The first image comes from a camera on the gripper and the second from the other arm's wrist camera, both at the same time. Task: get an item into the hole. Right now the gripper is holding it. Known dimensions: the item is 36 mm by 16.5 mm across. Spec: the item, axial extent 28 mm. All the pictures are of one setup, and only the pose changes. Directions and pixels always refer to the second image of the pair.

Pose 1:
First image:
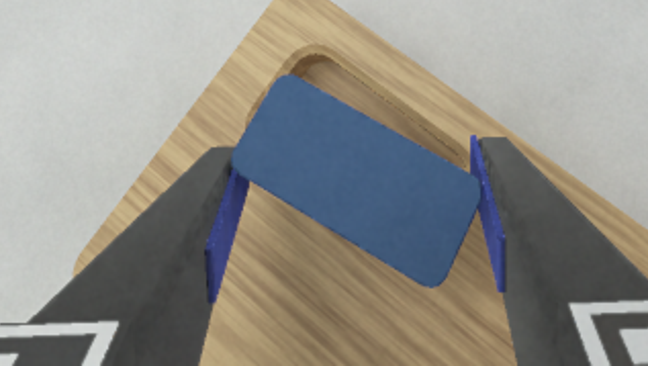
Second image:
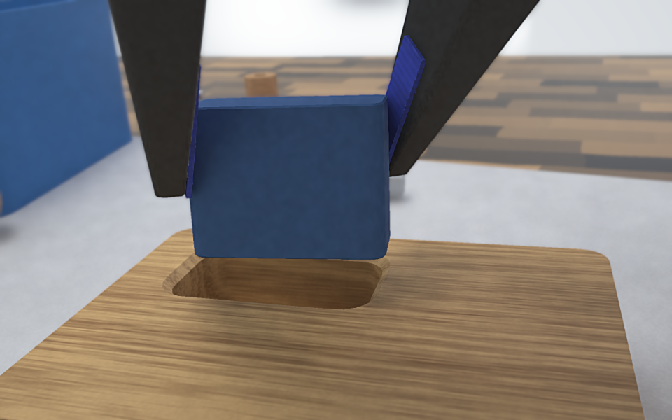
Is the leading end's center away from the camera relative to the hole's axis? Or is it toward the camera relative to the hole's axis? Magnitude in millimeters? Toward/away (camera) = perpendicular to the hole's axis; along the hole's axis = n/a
5.8 mm toward
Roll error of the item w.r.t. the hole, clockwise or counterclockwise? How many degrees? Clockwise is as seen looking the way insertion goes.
8° counterclockwise
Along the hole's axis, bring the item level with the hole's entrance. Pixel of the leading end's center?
(298, 283)
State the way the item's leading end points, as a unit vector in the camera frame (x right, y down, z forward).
[0.04, 0.97, 0.26]
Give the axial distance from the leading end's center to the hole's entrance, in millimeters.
8.3

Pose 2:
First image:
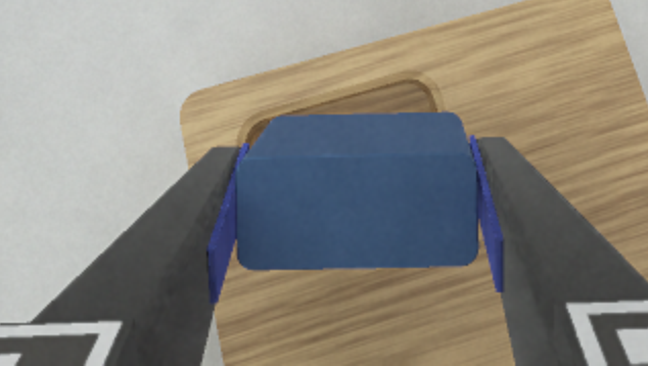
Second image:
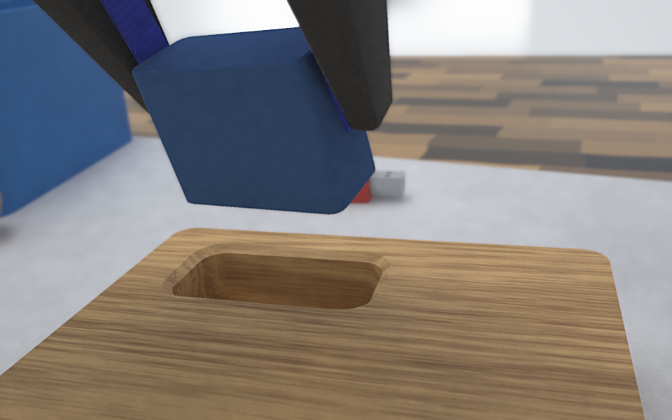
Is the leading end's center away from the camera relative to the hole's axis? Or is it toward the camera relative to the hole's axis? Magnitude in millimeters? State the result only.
3.2 mm toward
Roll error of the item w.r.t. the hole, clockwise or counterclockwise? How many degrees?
14° clockwise
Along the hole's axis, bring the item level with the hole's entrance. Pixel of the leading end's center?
(287, 278)
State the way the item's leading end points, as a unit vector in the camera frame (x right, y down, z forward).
[0.24, 0.82, 0.51]
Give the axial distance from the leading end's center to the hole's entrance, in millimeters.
19.8

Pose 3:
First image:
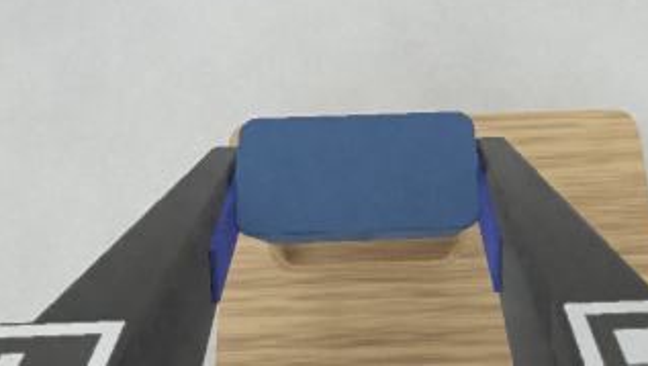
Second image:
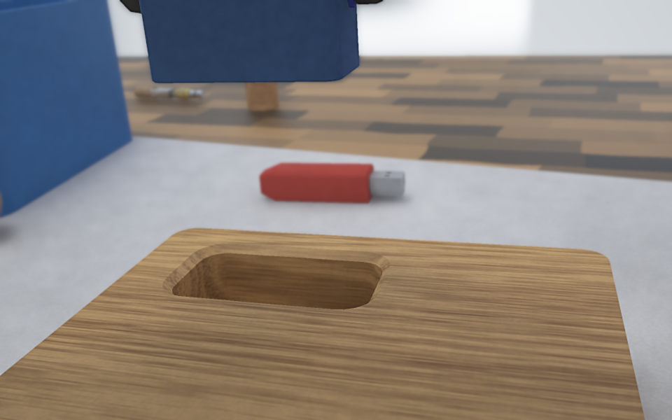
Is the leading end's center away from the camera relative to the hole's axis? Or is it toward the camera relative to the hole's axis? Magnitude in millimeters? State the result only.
0.0 mm
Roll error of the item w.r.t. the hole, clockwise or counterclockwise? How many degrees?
0°
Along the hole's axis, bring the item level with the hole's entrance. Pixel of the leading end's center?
(277, 272)
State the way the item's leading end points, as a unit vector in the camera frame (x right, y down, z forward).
[0.06, 0.93, 0.36]
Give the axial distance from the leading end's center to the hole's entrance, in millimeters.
40.5

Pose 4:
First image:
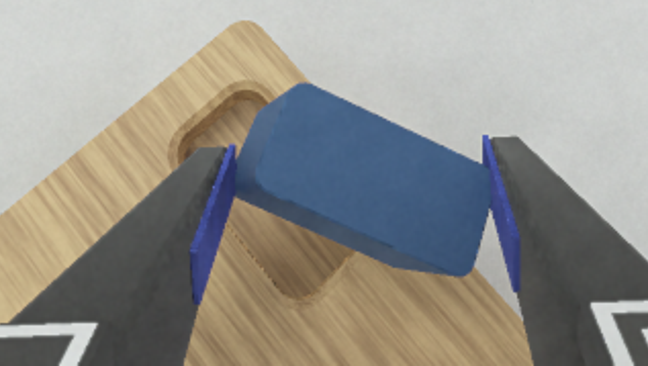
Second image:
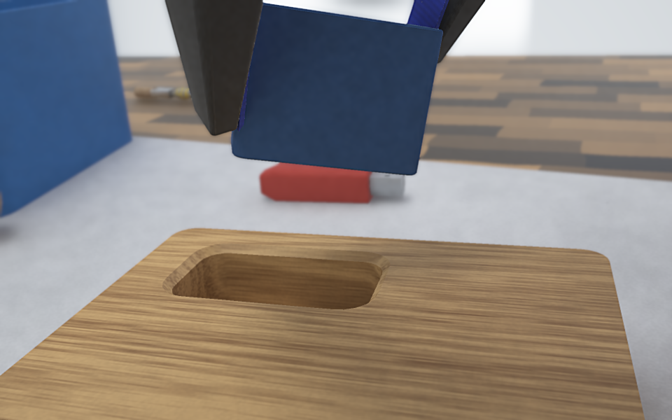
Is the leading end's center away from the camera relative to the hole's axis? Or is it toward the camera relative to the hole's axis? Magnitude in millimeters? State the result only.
3.8 mm away
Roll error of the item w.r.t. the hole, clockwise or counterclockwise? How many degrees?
25° counterclockwise
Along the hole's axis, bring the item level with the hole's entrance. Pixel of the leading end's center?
(329, 259)
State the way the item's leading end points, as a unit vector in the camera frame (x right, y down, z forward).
[-0.15, 0.95, 0.29]
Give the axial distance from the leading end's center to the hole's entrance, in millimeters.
22.5

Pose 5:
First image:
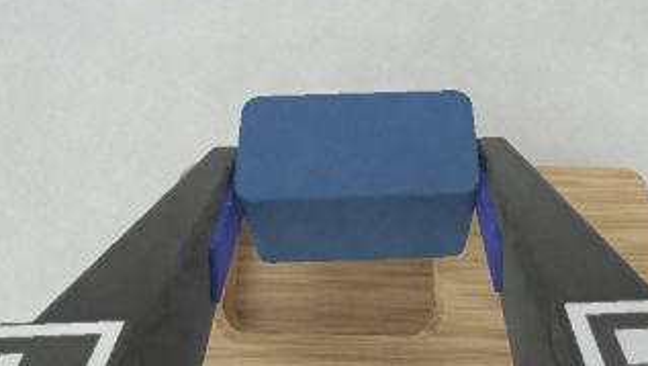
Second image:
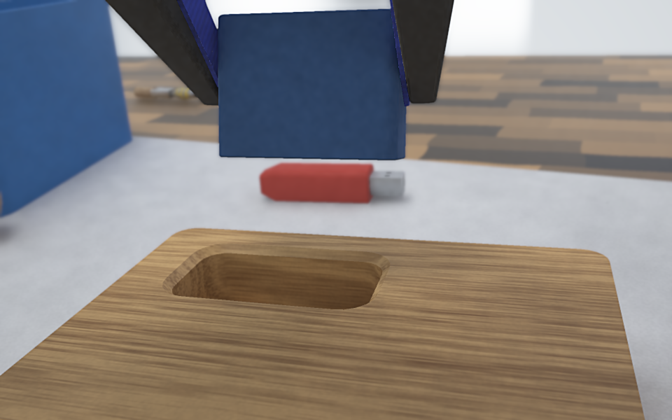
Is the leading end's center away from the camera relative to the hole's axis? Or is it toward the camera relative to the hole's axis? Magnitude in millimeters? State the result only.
6.4 mm away
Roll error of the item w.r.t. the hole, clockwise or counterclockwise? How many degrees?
3° counterclockwise
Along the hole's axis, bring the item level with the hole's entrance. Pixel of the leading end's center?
(320, 255)
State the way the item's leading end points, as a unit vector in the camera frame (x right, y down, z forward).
[-0.01, 0.99, 0.10]
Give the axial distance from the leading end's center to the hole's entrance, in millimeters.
21.8
